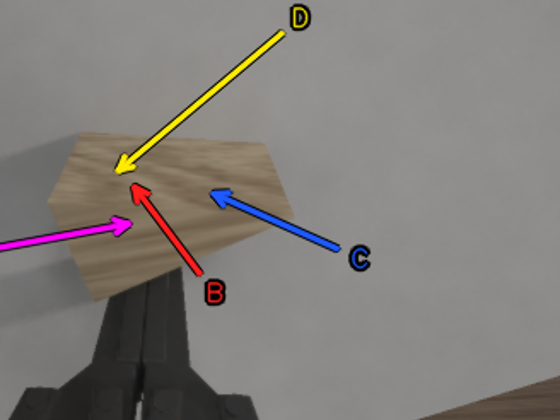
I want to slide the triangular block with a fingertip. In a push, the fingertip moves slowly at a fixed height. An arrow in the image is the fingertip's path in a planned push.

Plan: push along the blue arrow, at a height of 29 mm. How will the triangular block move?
It slides, and turns counterclockwise by about 45° (seen from above).
